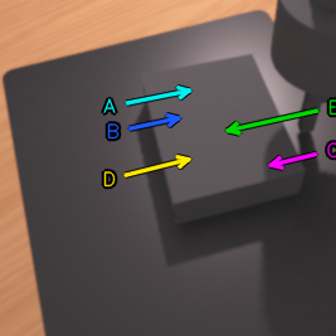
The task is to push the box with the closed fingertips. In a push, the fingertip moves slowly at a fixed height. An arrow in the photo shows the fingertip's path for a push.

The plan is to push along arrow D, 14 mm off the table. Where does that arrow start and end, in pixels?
From [125, 175] to [188, 159]

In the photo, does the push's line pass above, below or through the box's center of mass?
Below it

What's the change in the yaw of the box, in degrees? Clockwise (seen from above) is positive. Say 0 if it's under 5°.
-7
